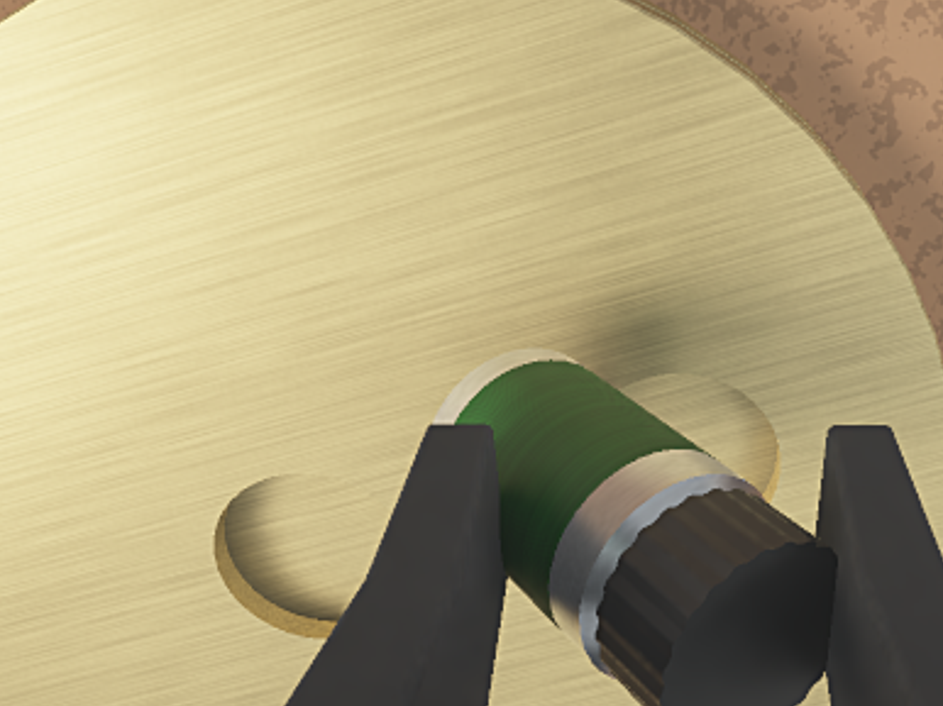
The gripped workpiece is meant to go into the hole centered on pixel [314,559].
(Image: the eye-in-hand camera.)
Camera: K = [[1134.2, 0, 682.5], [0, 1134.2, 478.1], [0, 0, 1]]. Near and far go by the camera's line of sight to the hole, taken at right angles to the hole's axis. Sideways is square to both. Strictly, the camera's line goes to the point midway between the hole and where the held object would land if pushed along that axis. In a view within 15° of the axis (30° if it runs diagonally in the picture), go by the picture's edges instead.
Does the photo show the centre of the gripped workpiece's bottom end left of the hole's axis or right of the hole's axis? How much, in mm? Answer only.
right, 19.7 mm

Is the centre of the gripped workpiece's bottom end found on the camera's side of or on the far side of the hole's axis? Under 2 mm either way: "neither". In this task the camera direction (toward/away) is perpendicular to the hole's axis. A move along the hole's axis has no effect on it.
camera's side

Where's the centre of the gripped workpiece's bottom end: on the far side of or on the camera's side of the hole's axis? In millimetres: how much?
camera's side, 39.9 mm

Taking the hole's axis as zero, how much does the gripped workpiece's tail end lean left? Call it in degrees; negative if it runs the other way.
-32

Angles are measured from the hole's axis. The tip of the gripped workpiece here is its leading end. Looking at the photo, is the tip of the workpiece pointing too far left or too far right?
It's pointing too far left.

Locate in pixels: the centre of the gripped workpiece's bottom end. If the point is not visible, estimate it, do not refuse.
x=510, y=435

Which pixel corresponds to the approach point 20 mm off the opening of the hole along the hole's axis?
x=278, y=637

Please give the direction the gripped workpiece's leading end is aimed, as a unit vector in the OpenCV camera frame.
[-0.58, -0.44, 0.68]

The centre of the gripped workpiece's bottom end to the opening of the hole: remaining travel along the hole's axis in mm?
13.3 mm

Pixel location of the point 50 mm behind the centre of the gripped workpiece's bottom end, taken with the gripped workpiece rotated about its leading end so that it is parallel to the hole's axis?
x=452, y=668

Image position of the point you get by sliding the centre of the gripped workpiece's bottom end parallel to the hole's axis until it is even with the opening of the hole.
x=520, y=394

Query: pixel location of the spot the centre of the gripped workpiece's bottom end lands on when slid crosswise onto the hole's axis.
x=291, y=609
